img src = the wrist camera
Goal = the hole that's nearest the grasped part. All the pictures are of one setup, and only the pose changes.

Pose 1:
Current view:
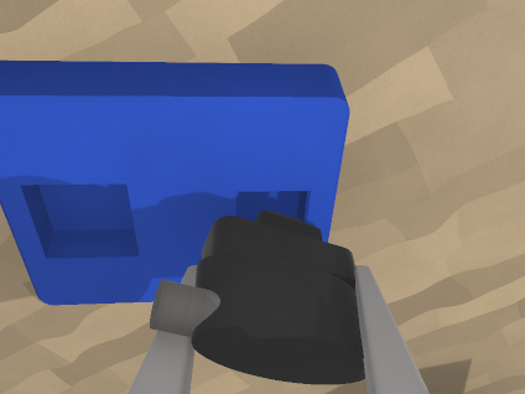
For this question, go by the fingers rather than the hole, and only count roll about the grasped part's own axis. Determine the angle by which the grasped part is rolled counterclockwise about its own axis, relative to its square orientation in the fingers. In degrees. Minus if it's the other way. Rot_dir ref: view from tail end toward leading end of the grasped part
-23.2
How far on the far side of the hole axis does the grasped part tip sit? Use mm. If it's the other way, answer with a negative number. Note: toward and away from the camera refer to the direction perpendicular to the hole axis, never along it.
2.4

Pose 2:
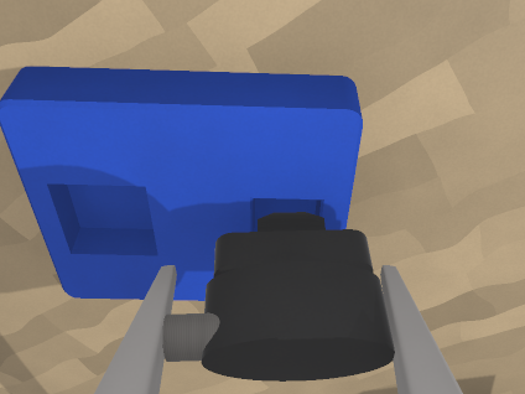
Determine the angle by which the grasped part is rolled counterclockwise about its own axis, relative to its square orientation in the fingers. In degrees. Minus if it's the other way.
0.0
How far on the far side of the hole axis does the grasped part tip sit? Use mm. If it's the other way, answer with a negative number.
-1.9

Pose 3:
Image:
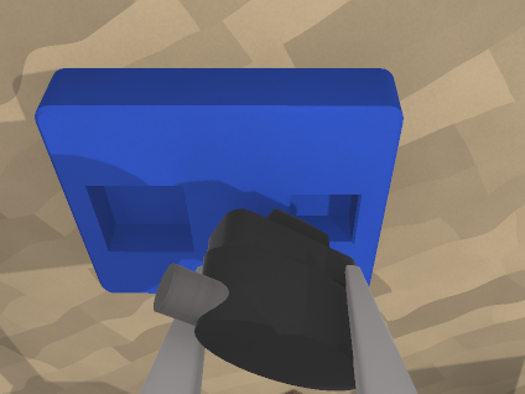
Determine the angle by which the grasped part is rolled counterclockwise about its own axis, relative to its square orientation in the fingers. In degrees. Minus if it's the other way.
-31.7

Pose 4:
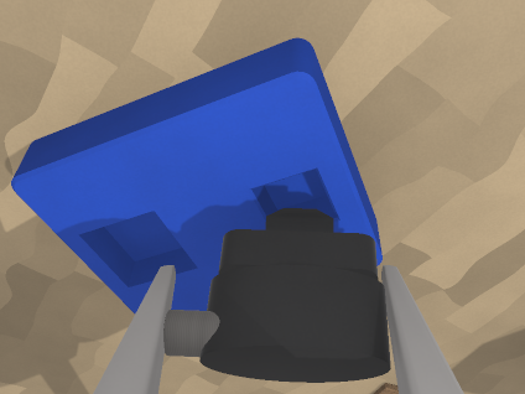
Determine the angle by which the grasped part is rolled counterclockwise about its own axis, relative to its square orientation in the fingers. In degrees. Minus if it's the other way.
0.2
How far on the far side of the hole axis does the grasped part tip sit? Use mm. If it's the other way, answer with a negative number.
2.4

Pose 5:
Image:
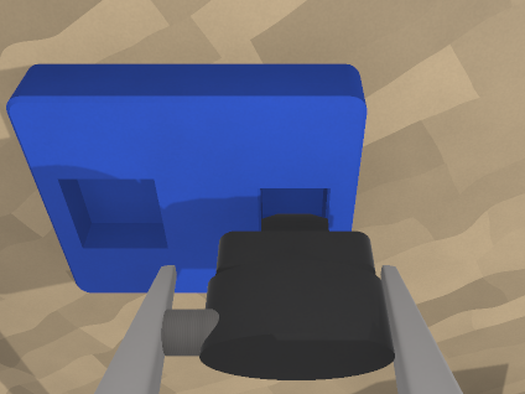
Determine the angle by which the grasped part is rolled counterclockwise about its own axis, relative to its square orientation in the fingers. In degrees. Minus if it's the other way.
0.0
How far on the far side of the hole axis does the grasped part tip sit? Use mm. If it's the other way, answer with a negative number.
0.0

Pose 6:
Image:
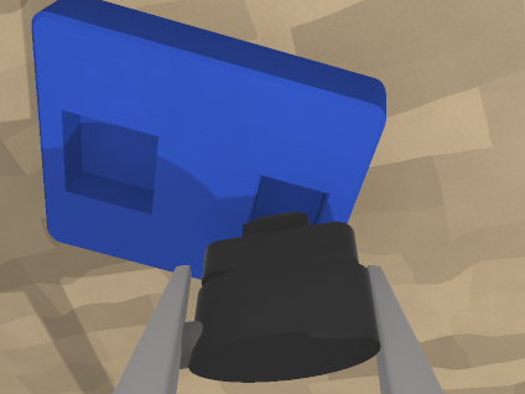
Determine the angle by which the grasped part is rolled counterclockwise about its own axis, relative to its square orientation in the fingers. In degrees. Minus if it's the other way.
12.3
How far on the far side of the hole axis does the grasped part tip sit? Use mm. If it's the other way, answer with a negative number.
3.1

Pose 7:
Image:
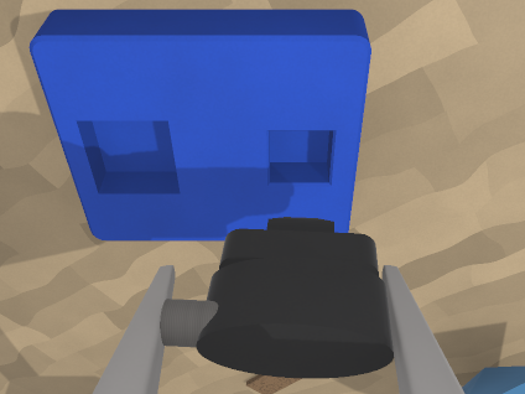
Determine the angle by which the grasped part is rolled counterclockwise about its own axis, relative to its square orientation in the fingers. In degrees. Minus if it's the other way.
-0.2
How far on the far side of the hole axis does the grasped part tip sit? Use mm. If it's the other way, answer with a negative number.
8.9
